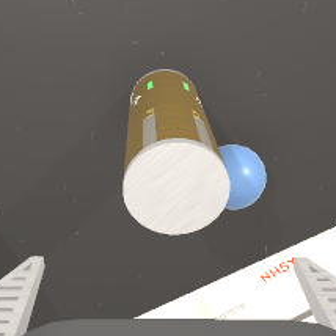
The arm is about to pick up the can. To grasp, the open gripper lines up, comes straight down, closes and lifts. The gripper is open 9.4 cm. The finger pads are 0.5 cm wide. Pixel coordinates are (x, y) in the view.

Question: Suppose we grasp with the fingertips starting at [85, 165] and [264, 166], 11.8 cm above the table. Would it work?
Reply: Yes
